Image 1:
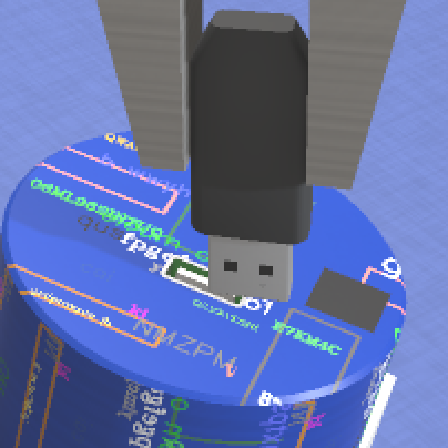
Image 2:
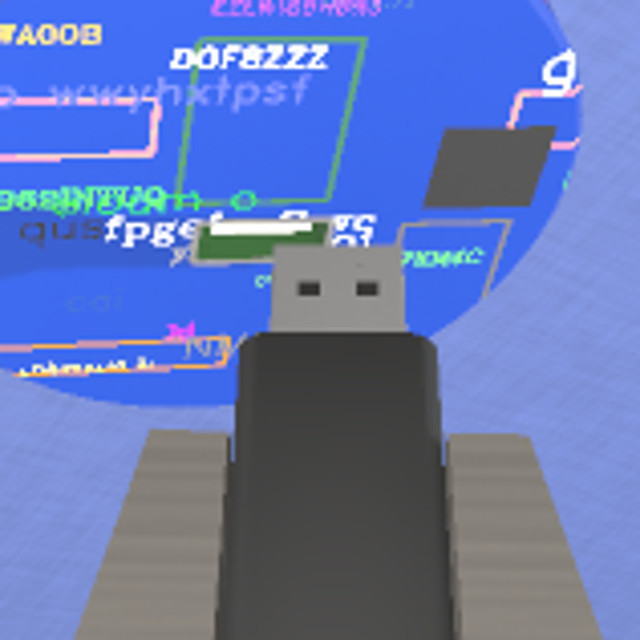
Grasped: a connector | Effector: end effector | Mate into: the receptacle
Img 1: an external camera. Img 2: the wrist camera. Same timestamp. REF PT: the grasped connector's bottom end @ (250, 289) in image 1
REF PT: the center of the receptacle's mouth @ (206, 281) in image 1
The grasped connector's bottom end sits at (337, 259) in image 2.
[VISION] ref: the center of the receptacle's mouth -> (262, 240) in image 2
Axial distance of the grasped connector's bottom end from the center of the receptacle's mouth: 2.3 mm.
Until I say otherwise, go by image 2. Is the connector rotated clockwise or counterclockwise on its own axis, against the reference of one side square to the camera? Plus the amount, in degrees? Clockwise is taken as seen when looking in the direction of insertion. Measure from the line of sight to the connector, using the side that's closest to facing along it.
0 degrees

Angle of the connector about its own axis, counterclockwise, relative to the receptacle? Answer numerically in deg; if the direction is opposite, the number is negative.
10

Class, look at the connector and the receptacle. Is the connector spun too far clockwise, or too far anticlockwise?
anticlockwise

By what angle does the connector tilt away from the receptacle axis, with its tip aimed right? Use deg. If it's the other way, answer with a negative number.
12

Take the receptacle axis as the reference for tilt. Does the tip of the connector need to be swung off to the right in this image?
No.

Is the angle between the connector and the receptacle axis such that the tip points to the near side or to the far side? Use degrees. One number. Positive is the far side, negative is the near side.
4

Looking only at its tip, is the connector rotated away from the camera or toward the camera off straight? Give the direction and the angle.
Away from the camera, 4°

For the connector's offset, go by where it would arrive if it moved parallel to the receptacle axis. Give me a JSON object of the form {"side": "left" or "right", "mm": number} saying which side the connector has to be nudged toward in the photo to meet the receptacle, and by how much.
{"side": "left", "mm": 6}

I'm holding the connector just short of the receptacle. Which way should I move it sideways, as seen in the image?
Left.

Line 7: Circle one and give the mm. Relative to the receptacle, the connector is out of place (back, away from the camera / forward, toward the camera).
Back, away from the camera, 3 mm

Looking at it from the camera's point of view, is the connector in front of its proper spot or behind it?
behind
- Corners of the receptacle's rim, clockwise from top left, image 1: (174, 257), (248, 287), (238, 305), (164, 274)
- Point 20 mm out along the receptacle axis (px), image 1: (232, 182)
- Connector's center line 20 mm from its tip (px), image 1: (251, 181)
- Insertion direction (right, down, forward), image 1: [-0.09, 0.81, 0.58]
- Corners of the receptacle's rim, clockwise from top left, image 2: (201, 225), (329, 221), (321, 255), (195, 260)
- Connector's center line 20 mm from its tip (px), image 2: (337, 433)
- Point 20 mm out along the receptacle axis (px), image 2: (303, 413)
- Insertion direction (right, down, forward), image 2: [-0.16, -0.66, 0.73]
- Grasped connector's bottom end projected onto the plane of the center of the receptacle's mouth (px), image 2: (332, 241)
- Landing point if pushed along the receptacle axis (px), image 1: (247, 300)

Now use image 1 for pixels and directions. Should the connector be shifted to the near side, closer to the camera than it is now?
No

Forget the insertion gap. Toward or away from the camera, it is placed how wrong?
Too much toward the camera
